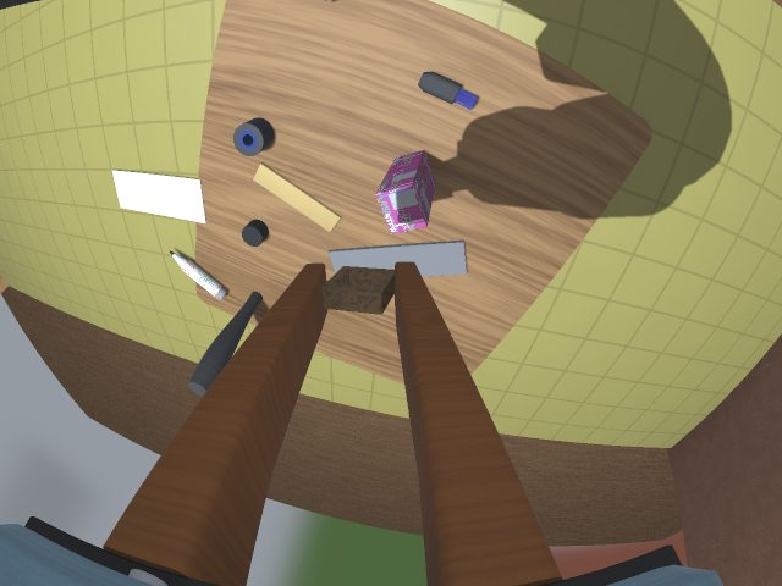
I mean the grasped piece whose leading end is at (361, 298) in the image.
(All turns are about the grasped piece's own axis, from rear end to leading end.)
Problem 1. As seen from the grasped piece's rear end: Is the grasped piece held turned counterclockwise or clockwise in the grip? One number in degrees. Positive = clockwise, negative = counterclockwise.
16
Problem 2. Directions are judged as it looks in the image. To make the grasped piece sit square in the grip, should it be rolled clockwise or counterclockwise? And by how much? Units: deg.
16 deg counterclockwise
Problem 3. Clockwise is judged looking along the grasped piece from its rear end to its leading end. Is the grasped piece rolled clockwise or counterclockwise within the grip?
clockwise
